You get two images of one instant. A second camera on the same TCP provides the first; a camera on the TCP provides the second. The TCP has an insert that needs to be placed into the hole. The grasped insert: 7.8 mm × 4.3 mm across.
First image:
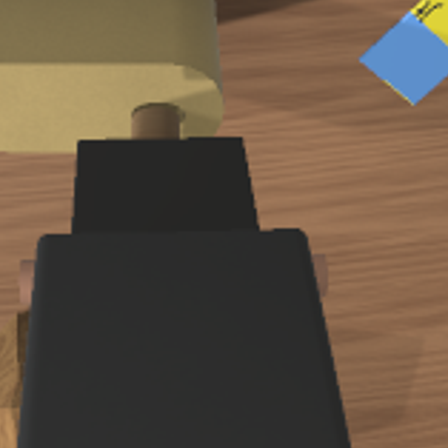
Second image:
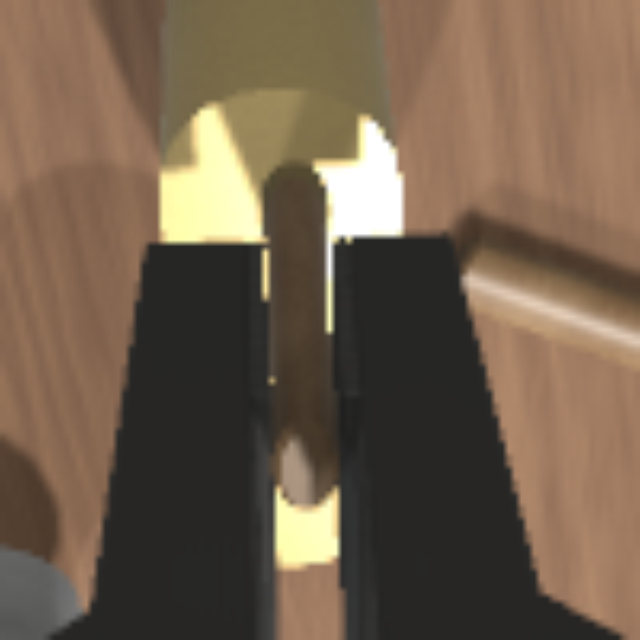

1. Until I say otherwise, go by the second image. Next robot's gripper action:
It's lined up and straight, so guide it straight in.
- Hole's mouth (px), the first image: (158, 115)
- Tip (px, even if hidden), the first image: (156, 116)
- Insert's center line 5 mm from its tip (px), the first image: (155, 133)
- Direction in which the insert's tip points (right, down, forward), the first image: [0.04, -0.44, 0.90]
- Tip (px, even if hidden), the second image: (295, 216)
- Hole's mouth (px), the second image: (294, 211)
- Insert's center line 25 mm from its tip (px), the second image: (304, 441)
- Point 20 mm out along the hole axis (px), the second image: (303, 386)
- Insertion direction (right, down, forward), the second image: [0.00, -0.47, 0.88]
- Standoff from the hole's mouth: 0.2 mm
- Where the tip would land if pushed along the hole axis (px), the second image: (295, 215)
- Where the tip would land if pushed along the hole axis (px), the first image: (156, 115)
